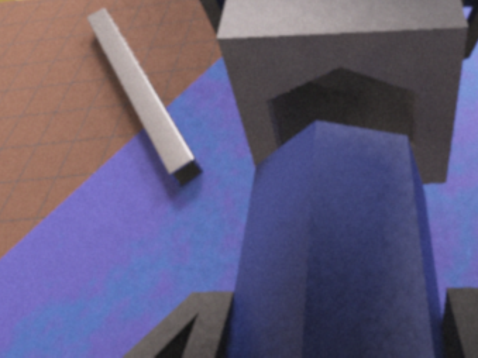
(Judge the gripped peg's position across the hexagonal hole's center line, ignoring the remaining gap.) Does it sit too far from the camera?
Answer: No.
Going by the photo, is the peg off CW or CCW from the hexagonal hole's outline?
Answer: It's off 12.8° CCW.
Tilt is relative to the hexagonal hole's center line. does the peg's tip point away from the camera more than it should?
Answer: yes
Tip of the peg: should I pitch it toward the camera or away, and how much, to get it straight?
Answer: Toward, 5.3°
